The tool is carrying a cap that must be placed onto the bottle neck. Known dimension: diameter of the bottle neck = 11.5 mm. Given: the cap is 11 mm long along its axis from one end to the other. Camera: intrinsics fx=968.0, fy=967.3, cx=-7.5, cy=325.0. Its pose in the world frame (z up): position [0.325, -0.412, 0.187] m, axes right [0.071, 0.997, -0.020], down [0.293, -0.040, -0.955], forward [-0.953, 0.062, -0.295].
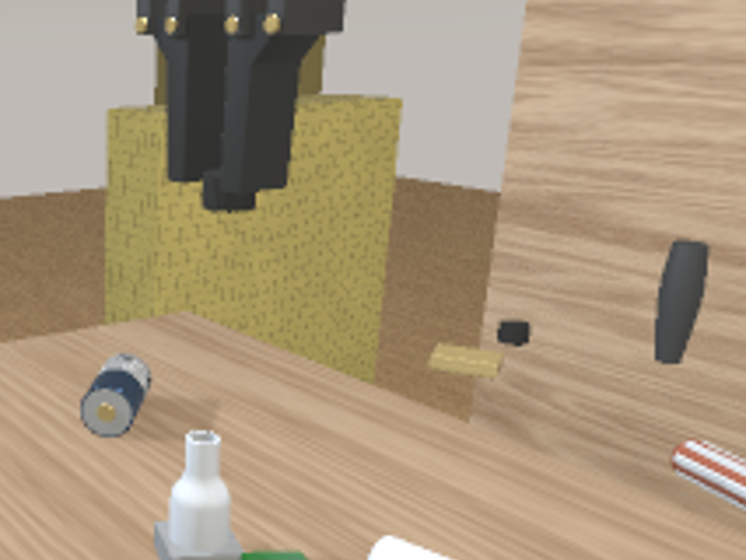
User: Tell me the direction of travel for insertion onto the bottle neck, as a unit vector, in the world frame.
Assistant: [0.00, 0.00, -1.00]

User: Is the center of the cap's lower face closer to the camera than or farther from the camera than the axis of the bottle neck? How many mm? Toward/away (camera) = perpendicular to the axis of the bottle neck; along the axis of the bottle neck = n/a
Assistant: Can't tell exactly from this view: somewhere between 1.0 mm farther and 14.0 mm farther. I'd look again from closer, or from another side.

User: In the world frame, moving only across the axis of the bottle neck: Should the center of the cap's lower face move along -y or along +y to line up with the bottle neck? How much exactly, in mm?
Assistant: -y, 5.1 mm

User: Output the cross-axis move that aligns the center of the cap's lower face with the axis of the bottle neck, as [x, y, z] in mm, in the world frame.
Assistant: [2.0, -5.1, 0.0]

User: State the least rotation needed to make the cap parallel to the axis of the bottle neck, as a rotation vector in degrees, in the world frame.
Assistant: [0, 0, 0]

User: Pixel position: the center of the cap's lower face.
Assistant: (228, 207)

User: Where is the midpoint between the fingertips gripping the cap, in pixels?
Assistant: (224, 183)

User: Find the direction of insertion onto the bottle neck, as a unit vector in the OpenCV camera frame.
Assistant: [0.02, 0.96, 0.30]

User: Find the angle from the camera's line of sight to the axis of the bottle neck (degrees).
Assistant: 67 degrees

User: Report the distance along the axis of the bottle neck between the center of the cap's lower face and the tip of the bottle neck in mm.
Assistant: 80.2 mm

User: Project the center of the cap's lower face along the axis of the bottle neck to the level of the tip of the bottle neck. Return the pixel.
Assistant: (216, 434)
